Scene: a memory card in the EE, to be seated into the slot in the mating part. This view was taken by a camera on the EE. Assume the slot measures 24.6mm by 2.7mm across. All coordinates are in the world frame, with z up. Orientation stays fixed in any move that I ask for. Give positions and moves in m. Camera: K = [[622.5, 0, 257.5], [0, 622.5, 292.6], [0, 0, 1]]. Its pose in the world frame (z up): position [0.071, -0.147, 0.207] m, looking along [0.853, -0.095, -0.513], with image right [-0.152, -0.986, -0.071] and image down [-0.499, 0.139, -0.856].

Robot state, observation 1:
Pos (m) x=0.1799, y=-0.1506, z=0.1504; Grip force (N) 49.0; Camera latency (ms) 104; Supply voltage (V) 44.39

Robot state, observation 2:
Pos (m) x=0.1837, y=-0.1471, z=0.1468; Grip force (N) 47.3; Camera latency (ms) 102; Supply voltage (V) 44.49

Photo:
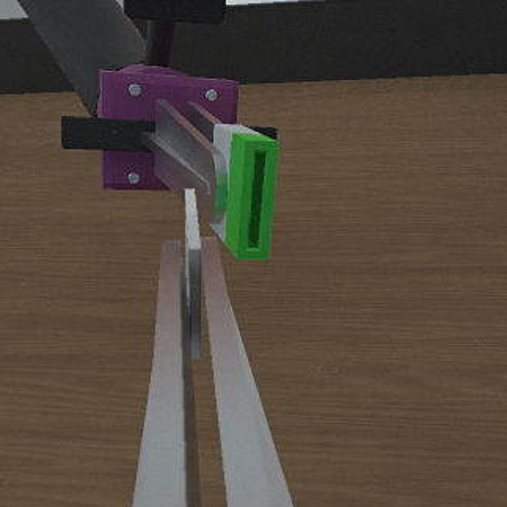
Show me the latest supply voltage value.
44.49 V
